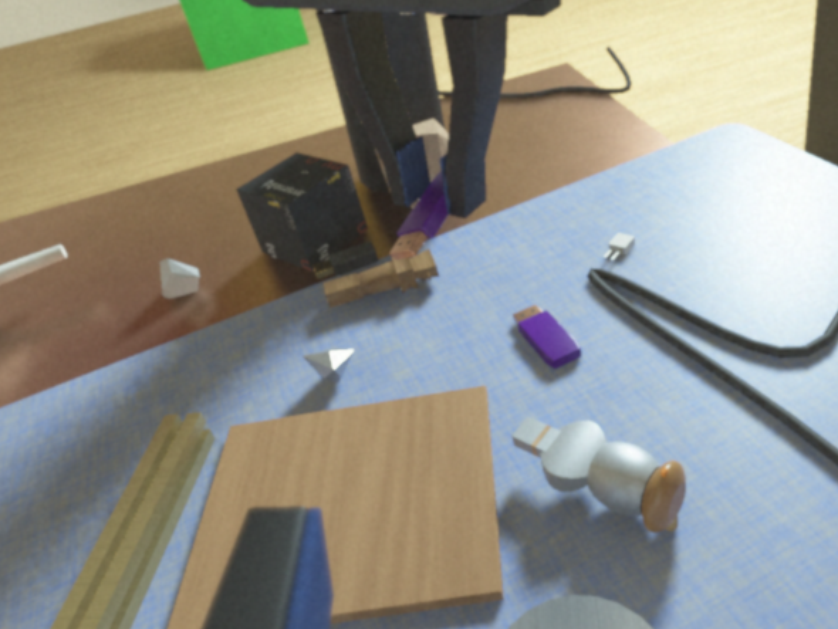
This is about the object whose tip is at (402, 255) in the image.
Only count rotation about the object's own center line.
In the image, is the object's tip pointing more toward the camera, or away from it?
Toward

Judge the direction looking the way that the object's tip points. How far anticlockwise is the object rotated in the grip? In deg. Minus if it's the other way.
-27.4

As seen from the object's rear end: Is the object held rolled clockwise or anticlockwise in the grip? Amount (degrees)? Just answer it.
Clockwise, 27.4°

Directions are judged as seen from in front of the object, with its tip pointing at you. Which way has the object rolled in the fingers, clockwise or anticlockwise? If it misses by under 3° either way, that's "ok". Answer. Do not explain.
Anticlockwise
